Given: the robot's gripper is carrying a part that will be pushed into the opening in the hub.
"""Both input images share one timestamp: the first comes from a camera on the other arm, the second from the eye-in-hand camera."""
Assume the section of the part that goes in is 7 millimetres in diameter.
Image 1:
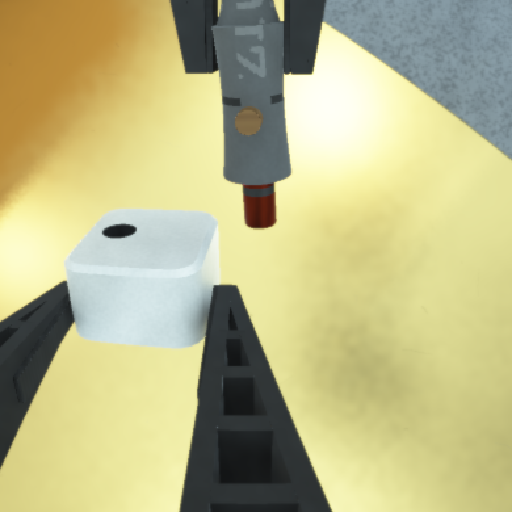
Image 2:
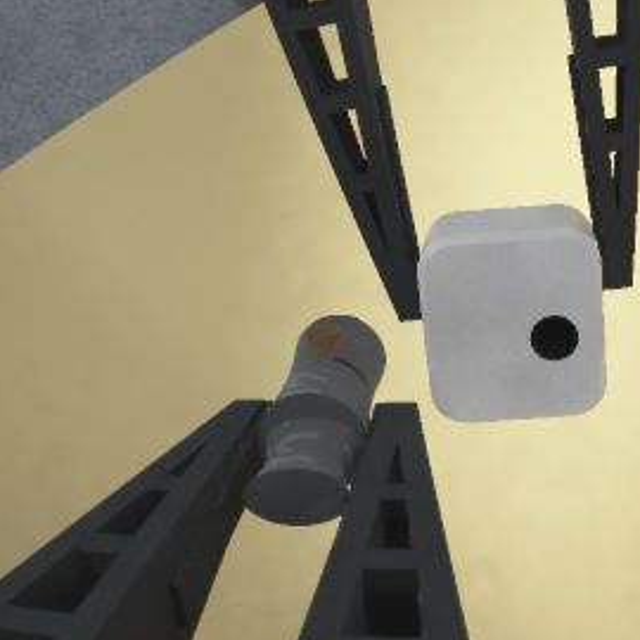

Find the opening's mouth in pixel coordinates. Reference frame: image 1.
(119, 230)
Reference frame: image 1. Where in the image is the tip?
(260, 222)
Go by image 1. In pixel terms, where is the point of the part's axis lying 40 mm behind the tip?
(249, 35)
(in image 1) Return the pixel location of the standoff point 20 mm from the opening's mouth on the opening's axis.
(111, 150)
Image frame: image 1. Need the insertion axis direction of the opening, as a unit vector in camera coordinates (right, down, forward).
[0.01, 0.95, 0.32]
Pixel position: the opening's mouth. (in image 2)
(554, 338)
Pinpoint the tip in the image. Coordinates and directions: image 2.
(348, 334)
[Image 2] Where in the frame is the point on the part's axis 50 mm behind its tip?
(303, 472)
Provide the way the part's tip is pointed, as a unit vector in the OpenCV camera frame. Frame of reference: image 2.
[-0.07, -0.21, 0.98]
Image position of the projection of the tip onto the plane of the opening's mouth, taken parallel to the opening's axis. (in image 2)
(353, 322)
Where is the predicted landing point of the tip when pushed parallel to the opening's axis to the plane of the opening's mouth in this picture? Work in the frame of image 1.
(260, 246)
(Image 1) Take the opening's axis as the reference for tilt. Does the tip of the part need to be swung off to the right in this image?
No.
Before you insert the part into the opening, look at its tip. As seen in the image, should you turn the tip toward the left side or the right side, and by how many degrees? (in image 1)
The left side, 3 degrees
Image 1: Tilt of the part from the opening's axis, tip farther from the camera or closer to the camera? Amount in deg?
farther, 1°
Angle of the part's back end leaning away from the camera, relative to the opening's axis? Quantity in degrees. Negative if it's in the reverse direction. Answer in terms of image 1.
-1
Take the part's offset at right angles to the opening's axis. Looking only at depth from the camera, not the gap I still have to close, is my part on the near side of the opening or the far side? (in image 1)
It's on the near side.
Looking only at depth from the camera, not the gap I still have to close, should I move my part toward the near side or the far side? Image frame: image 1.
Toward the far side.
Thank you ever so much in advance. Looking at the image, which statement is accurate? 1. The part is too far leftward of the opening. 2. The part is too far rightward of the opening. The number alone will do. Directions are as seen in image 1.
2
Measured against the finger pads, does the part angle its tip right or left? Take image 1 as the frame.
right
